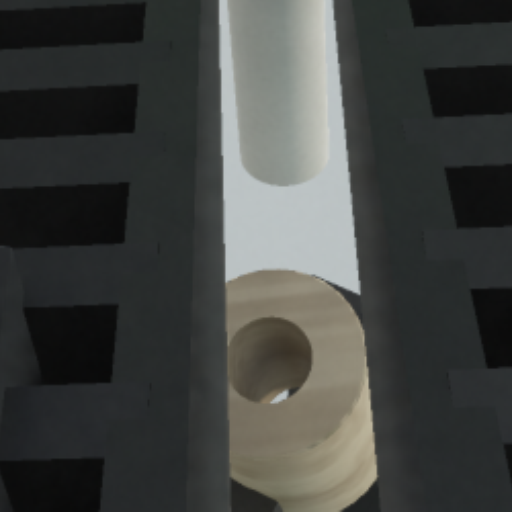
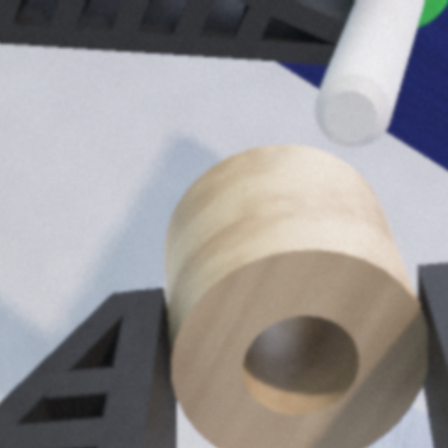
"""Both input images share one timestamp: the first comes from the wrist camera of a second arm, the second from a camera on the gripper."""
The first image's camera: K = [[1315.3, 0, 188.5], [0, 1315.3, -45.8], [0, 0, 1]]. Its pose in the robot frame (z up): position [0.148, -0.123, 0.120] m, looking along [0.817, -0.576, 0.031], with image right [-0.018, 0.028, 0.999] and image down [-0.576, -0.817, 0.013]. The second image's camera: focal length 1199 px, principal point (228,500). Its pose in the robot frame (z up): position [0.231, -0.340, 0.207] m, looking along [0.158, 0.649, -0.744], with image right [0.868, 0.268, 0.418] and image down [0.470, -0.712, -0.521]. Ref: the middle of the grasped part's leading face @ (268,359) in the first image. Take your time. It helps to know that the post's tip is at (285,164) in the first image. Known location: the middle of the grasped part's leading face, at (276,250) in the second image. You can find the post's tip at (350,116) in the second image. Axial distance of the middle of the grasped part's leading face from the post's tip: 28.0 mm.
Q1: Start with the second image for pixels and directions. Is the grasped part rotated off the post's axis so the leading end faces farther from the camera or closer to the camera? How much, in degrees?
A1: farther, 7°
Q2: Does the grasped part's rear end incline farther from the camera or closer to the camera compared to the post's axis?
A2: closer
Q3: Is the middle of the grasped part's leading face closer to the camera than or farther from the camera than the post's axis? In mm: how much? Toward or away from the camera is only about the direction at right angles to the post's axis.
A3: farther, 2.8 mm
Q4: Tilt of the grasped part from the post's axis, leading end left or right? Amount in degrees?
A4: left, 16°
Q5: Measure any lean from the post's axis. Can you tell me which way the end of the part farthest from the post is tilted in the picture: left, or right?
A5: Right
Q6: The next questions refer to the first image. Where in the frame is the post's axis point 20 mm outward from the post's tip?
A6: (292,295)
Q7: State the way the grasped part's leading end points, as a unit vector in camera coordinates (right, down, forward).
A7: [-0.24, -0.63, -0.74]
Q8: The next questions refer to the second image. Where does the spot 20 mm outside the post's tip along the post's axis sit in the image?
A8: (322,198)
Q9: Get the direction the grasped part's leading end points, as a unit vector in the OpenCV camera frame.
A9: [-0.07, -0.63, 0.77]
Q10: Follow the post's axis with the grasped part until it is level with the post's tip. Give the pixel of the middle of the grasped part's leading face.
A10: (322,130)
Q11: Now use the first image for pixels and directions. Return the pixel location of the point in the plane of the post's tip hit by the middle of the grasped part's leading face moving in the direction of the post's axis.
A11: (254,180)
